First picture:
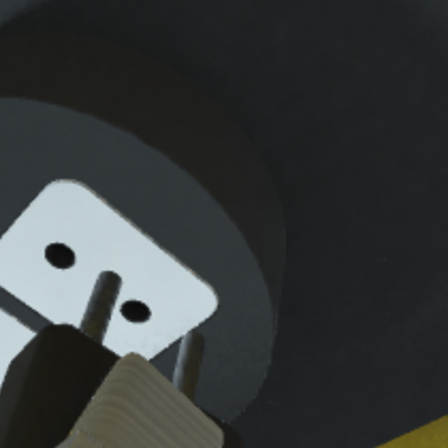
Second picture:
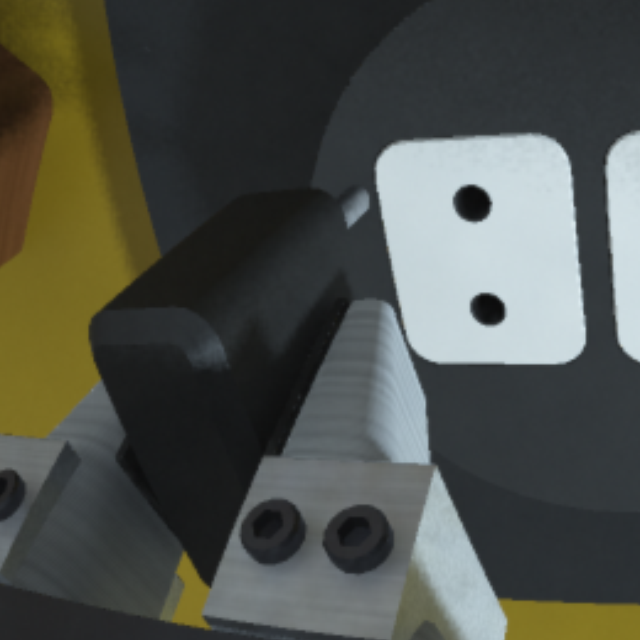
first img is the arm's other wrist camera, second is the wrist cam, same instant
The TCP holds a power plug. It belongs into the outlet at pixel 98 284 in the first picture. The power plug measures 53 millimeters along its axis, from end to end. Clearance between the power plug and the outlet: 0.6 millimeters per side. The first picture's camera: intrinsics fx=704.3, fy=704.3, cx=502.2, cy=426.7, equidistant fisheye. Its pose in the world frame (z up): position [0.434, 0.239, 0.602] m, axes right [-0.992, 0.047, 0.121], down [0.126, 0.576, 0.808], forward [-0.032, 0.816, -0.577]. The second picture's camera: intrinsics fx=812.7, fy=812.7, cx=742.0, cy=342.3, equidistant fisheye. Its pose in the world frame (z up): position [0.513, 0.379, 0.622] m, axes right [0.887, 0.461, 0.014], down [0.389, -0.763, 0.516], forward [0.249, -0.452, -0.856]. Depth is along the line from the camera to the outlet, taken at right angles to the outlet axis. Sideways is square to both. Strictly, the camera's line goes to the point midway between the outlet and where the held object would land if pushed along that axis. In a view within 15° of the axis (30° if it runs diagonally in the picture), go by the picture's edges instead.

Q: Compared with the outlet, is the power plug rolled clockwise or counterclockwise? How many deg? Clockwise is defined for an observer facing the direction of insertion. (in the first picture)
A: Counterclockwise, 1 degree
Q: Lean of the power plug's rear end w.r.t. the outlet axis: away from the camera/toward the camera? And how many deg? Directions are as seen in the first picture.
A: 0 degrees
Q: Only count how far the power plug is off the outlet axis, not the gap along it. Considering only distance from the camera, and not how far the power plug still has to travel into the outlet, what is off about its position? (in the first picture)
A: It is too close to the camera
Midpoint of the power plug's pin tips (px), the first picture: (153, 309)
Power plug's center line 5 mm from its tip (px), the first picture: (147, 330)
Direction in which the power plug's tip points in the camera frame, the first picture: [-0.12, -0.81, 0.58]
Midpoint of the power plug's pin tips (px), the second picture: (370, 256)
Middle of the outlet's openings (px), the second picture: (480, 258)
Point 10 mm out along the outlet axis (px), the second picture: (462, 286)
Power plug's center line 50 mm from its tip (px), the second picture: (205, 466)
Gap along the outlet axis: 11.2 mm
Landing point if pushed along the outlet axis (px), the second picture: (395, 226)
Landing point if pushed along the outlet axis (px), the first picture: (166, 265)
